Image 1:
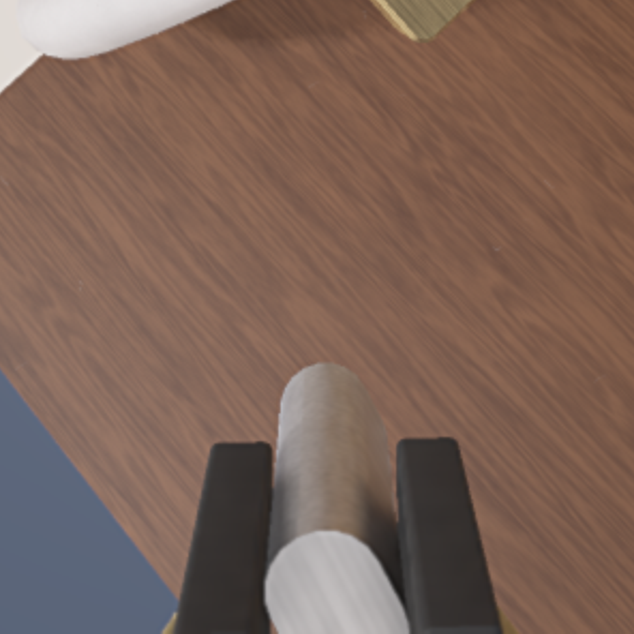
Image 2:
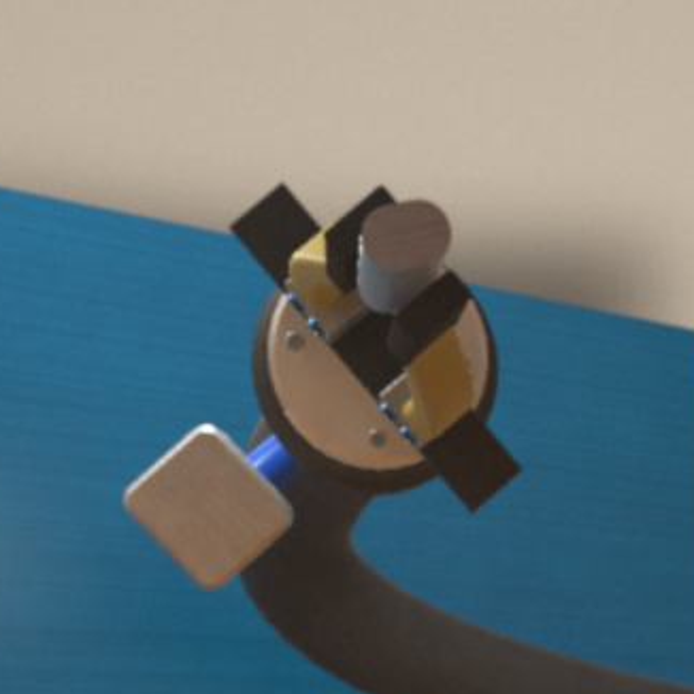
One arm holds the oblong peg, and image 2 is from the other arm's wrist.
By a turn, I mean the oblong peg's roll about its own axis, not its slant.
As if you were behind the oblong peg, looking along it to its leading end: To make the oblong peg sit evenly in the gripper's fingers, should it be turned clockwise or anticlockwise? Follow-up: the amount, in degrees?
Clockwise, 27.1°
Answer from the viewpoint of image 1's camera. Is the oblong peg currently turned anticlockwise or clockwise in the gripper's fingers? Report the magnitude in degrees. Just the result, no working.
Anticlockwise, 27.1°
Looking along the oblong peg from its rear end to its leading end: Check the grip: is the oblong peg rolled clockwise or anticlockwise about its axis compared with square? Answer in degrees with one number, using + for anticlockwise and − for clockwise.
27.1
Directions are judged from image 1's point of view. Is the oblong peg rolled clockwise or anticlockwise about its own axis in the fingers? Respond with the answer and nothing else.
Anticlockwise
